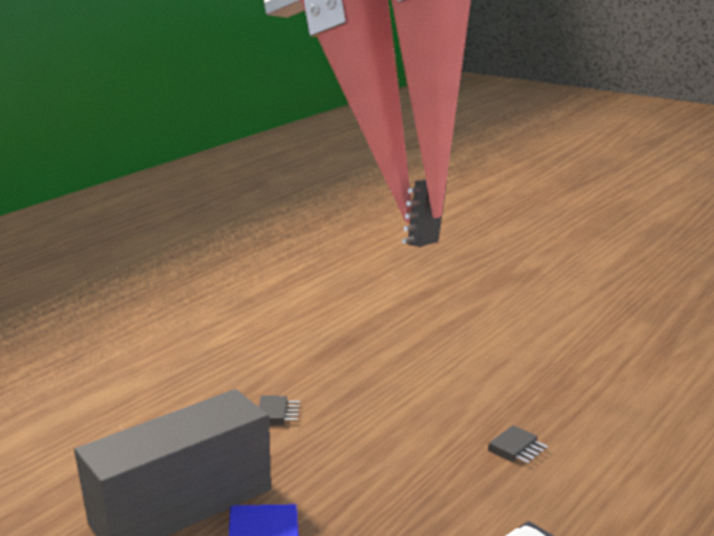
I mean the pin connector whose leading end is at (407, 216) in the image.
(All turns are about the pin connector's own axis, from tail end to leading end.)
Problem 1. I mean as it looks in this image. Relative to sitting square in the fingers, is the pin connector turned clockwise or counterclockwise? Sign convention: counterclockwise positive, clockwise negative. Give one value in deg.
-18
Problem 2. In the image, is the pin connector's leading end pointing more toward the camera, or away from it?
toward
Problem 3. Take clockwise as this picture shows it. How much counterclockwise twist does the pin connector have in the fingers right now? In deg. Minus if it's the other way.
-18
